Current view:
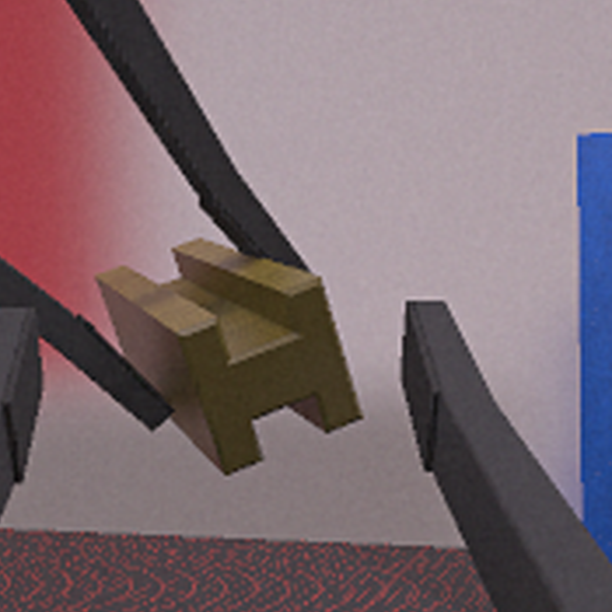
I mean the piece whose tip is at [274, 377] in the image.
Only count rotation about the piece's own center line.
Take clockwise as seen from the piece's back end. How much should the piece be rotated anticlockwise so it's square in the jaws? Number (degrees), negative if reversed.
-24
